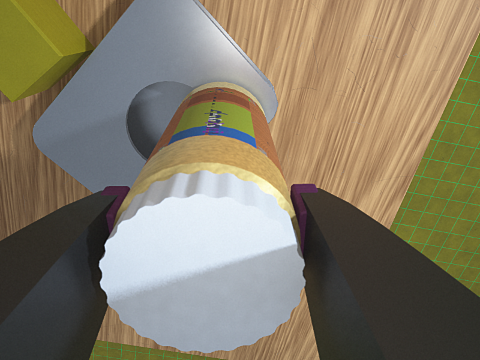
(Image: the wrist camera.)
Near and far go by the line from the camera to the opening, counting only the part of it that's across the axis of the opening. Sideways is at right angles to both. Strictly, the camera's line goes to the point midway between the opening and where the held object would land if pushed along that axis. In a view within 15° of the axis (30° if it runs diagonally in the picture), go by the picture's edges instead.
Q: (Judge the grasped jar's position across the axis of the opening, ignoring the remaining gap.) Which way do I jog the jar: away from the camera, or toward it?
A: away
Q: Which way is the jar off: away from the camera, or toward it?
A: toward
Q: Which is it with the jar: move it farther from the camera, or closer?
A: Move it farther from the camera, 15 mm.
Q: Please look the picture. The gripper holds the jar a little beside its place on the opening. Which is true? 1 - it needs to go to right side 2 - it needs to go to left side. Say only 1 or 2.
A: 2
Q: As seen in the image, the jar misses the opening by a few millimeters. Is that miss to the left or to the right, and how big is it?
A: To the right, 24 mm
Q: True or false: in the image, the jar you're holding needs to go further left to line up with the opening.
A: True
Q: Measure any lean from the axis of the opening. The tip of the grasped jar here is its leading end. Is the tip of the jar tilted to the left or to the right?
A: The tip is tilted to the left.
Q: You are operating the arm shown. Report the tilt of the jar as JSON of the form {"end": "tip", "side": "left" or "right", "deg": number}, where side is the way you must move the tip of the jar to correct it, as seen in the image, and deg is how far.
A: {"end": "tip", "side": "right", "deg": 3}
